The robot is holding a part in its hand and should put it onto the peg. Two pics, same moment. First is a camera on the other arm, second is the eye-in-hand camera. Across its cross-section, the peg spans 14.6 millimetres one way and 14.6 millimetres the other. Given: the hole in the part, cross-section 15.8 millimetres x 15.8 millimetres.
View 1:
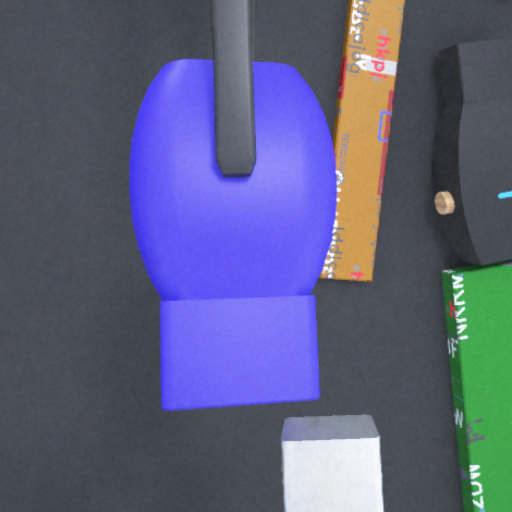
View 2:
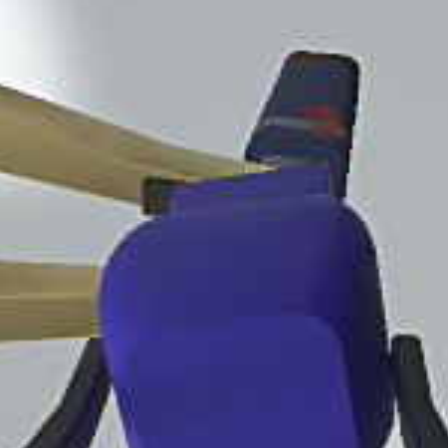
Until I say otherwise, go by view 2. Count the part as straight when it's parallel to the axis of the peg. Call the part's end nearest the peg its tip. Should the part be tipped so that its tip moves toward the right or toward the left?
Its tip should move toward the right.
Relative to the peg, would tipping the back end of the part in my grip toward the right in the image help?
No
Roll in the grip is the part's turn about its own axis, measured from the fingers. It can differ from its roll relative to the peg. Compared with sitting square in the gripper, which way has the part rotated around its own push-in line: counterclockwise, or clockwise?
It has rotated counterclockwise, by 8 degrees.
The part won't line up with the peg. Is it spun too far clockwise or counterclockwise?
It's spun 13° too far counterclockwise.
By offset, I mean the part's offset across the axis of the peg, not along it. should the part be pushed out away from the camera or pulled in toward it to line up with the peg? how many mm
pushed out away from the camera, 14.4 mm
